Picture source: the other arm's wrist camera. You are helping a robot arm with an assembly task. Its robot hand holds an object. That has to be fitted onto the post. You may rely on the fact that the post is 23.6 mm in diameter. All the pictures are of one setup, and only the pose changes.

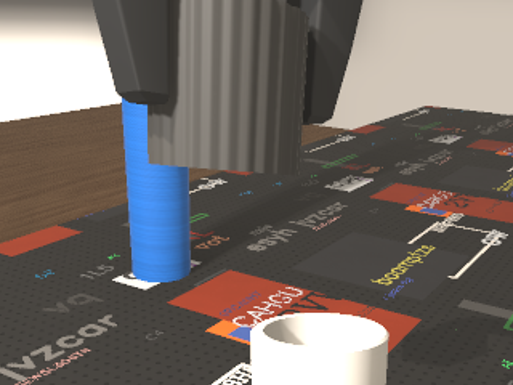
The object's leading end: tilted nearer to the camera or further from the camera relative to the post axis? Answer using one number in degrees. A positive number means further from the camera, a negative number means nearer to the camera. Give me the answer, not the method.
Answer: -2

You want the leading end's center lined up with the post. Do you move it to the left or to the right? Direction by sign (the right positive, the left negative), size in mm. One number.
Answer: 16.7
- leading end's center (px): [225, 169]

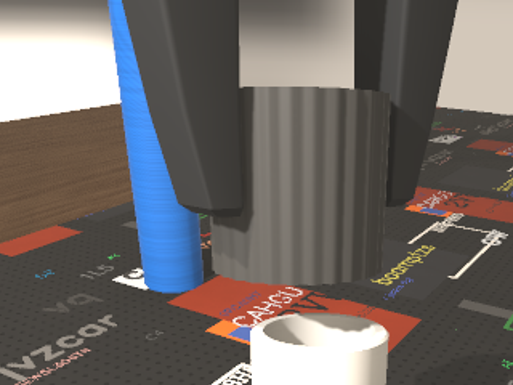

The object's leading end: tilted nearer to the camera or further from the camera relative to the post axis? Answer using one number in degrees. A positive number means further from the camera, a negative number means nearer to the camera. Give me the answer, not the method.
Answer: 0

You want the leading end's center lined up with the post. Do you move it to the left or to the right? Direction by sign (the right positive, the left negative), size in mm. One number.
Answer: 3.8
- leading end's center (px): [297, 267]

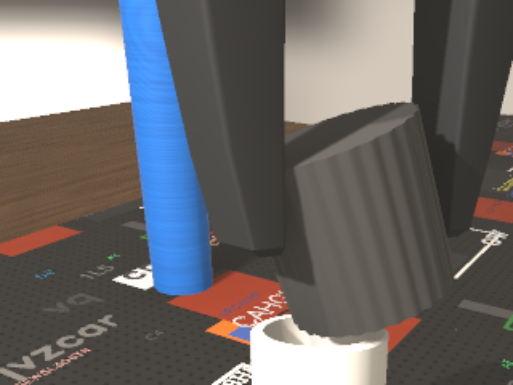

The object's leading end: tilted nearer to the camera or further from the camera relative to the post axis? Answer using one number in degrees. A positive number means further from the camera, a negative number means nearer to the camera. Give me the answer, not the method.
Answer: 12

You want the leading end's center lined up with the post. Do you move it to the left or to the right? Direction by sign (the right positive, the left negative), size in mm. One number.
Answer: -8.8
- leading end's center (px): [371, 293]

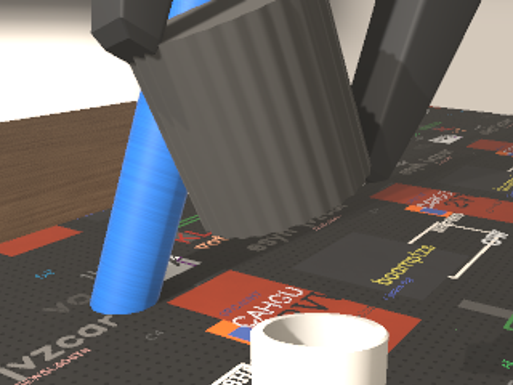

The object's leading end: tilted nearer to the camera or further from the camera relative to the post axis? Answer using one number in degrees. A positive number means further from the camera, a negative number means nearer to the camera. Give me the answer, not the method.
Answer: 18

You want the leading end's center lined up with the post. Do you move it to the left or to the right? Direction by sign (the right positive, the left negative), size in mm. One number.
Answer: 5.8
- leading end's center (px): [285, 191]

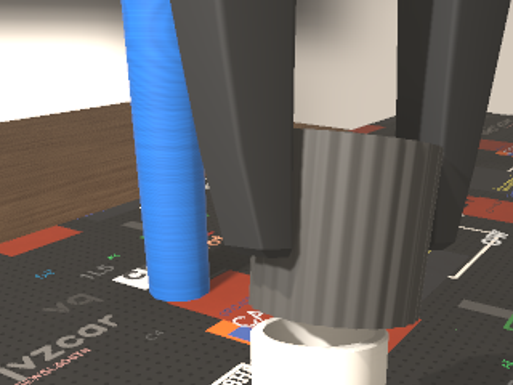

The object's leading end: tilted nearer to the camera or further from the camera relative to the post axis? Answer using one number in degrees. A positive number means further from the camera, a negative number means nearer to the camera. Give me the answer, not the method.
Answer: -3

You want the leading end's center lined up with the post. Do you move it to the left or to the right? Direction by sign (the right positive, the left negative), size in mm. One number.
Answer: -2.3
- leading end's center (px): [333, 308]

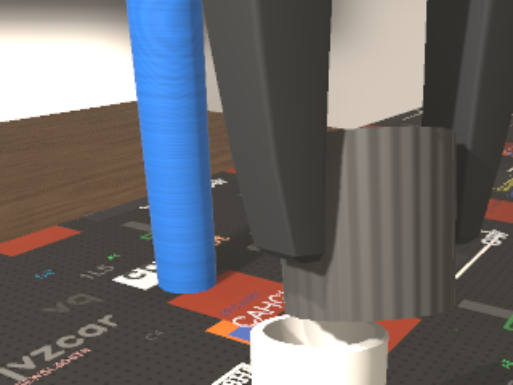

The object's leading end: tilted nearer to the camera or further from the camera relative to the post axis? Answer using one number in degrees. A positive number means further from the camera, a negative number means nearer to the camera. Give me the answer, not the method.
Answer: -6

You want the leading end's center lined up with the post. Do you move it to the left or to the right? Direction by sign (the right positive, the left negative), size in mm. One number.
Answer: -8.3
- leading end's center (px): [368, 307]

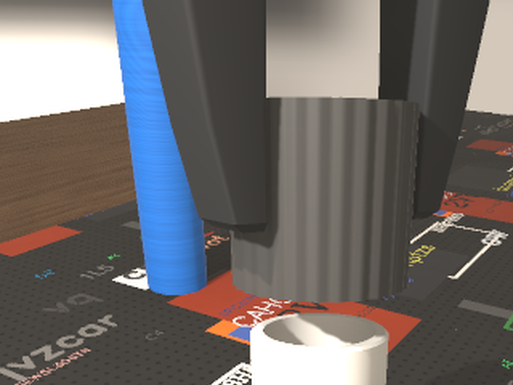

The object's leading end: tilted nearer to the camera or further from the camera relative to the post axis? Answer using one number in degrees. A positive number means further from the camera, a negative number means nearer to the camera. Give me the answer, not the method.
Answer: 0

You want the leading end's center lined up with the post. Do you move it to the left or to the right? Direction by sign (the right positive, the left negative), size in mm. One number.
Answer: 0.0
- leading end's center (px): [320, 282]

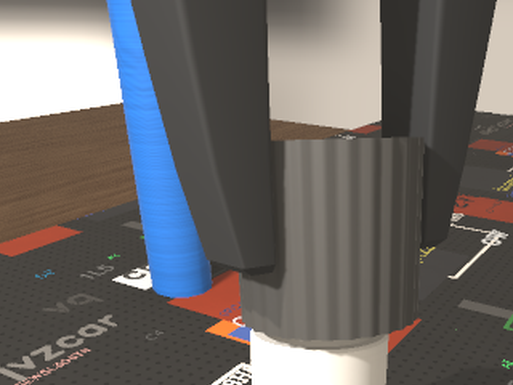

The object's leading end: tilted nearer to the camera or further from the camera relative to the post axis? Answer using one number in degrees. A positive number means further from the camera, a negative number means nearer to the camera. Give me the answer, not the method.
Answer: 0

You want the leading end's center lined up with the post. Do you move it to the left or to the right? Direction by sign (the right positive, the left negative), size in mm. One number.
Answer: -1.6
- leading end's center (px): [329, 315]
